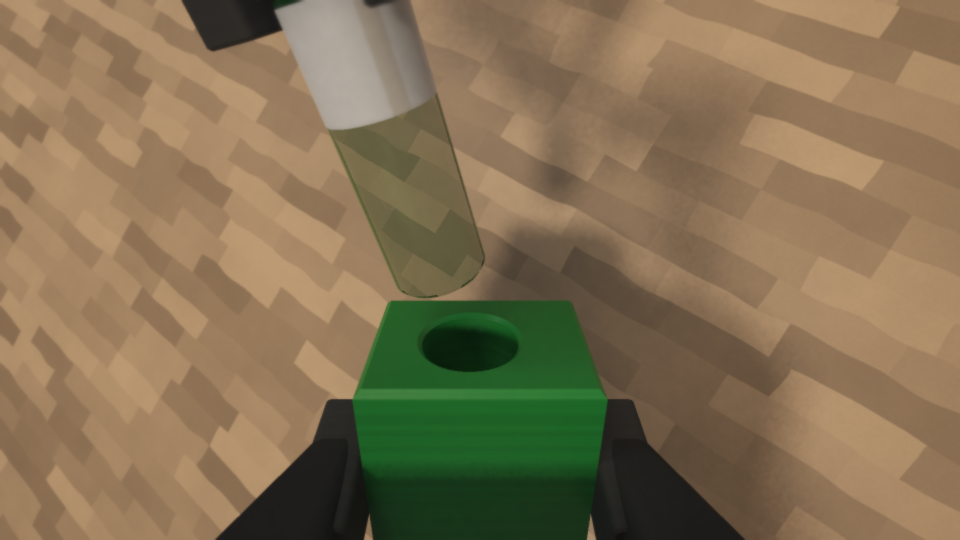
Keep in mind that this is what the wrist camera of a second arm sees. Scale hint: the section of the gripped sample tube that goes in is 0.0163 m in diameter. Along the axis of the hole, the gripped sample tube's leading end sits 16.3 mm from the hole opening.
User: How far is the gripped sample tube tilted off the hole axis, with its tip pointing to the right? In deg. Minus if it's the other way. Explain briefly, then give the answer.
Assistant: Tip at (441, 271)
30 mm back along its center line: (378, 99)
If it were straight, that would be at (434, 87)
The difference has a component of 53.6 px to the left
At about 7.0 px/mm, that's 53.6 / 7.0 = 7.7 mm
Its rear end leans asin(7.7 / 30) = 15° that way, so its tip points to the right
Final answer: +15
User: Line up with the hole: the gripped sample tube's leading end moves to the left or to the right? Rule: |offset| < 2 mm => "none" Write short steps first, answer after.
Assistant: Tip at (441, 271), hole at (470, 339)
Gap along the axis ≈ 16.3 mm
Pushed straight in, it lands at (444, 349)
Its miss has a component of 26.2 px to the left
Scale that way ≈ 5.18 px/mm
Offset = 26.2 / 5.18 = 5.1 mm
Final answer: right
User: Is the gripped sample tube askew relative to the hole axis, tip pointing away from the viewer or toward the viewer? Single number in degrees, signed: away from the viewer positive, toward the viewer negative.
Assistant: +8
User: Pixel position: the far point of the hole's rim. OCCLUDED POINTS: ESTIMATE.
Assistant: (468, 314)
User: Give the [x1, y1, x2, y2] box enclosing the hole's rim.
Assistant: [421, 314, 518, 368]
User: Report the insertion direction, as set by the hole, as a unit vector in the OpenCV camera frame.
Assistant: [0.00, 0.90, 0.43]
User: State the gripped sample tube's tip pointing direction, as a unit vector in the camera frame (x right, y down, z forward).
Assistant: [0.25, 0.80, 0.54]
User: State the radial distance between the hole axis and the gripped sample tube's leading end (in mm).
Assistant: 5.9 mm
